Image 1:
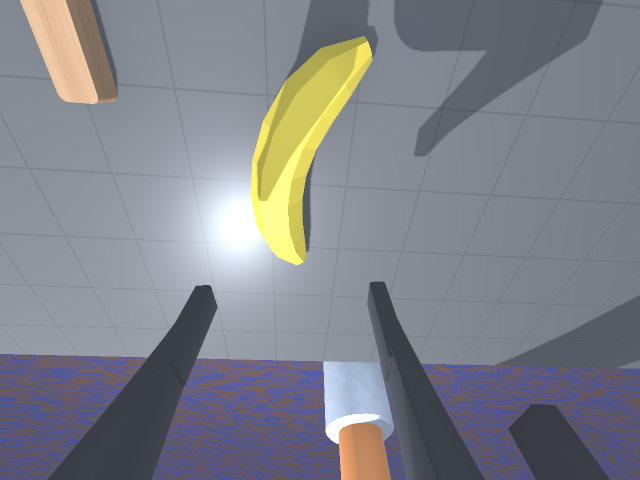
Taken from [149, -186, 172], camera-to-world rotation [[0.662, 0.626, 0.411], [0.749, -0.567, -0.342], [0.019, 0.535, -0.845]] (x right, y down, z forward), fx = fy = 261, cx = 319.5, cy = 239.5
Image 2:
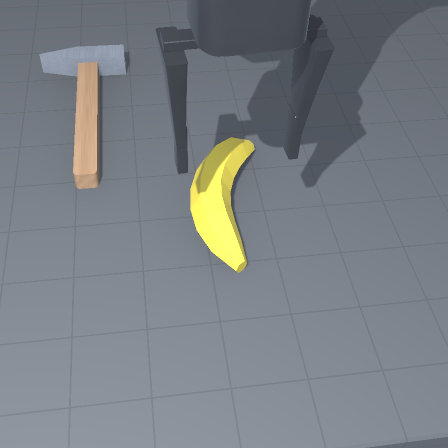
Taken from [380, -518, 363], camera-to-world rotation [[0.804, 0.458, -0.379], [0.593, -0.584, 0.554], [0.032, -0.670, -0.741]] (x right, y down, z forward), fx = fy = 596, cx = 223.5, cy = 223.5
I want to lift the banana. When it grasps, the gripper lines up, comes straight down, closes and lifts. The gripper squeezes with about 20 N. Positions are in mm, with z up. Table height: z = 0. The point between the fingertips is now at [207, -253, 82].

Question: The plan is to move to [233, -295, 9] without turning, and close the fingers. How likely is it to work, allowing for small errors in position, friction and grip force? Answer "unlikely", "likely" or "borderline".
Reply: unlikely

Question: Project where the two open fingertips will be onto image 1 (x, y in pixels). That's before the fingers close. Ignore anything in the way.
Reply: [238, 274] and [328, 272]

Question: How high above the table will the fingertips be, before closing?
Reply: 9 mm

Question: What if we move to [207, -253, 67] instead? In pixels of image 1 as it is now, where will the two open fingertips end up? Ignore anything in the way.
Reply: [223, 275] and [362, 272]

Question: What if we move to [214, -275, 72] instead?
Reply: [207, 310] and [340, 307]
